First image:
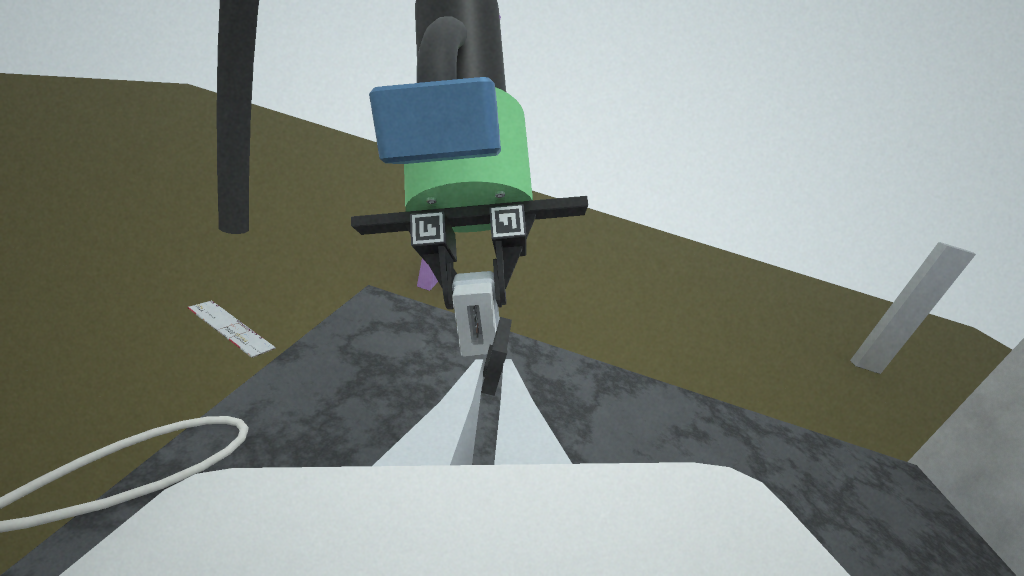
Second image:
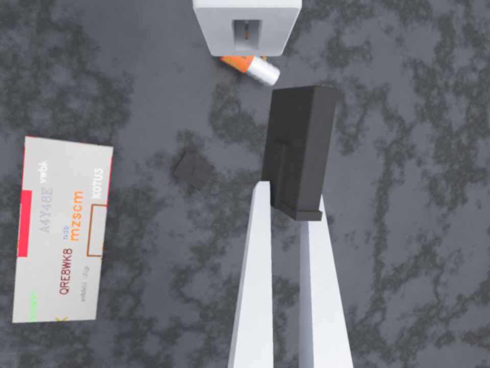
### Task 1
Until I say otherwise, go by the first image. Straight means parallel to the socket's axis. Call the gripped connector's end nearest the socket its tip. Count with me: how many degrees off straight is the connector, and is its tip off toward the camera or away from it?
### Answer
5 degrees, toward the camera.
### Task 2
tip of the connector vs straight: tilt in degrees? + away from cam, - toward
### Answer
-5°
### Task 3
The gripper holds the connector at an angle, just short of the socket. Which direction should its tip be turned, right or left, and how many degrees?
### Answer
Left, 6 degrees
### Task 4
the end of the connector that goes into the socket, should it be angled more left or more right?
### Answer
left
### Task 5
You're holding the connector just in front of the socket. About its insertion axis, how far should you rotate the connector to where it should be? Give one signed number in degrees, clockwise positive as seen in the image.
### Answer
-19°
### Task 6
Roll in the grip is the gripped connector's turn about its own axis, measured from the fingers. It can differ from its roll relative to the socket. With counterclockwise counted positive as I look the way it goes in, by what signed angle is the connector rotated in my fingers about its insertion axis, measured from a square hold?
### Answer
-15°
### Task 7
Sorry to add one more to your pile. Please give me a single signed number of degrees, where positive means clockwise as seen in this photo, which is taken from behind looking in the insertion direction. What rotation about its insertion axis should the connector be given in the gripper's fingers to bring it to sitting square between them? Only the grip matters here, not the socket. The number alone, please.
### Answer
-15
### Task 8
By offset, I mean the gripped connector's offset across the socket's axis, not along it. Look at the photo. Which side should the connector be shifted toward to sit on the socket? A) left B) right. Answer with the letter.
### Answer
A
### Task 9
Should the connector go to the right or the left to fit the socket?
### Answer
It should go to the left.
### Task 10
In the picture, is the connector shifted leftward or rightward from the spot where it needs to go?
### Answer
It's shifted rightward.
